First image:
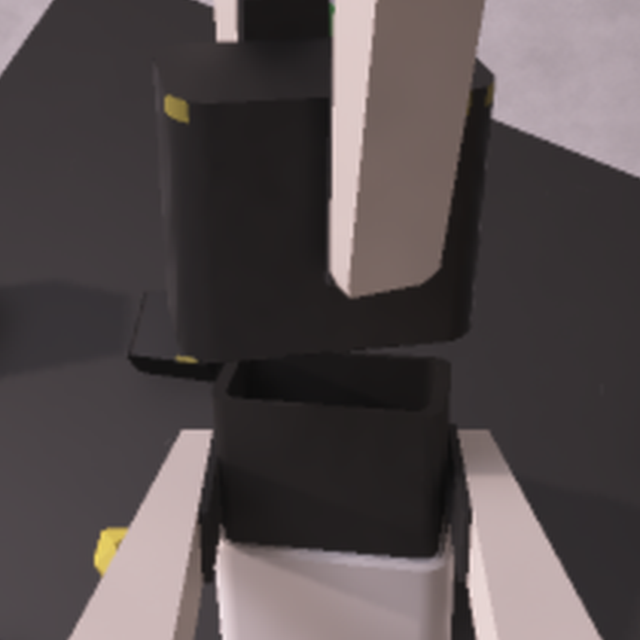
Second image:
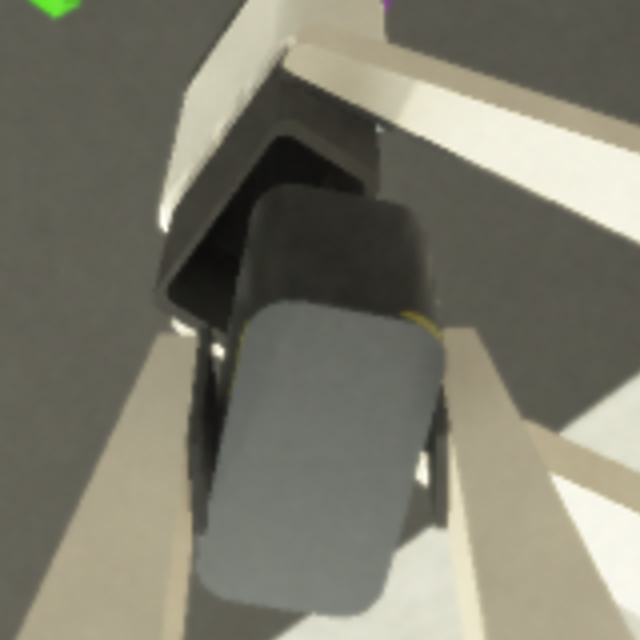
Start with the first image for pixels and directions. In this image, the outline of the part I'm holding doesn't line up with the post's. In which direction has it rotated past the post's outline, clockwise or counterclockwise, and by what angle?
Counterclockwise, 22°.
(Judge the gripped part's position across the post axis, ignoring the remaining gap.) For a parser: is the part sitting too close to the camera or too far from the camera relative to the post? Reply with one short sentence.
It is too close to the camera.
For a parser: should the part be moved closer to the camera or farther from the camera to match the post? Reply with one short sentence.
It should be moved farther from the camera.
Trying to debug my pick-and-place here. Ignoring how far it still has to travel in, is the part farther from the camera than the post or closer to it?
Closer
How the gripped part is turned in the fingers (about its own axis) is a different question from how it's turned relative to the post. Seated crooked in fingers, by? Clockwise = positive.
+13°
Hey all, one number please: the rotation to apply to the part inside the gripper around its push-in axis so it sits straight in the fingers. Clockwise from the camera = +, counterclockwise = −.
-13°
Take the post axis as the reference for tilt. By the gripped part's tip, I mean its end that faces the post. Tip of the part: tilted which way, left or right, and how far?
2° to the left
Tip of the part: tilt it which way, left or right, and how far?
2° to the right
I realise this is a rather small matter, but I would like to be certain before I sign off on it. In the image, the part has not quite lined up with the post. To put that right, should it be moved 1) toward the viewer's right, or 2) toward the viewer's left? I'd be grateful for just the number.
1
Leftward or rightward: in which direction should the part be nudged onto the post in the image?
Rightward
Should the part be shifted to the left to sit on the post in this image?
No
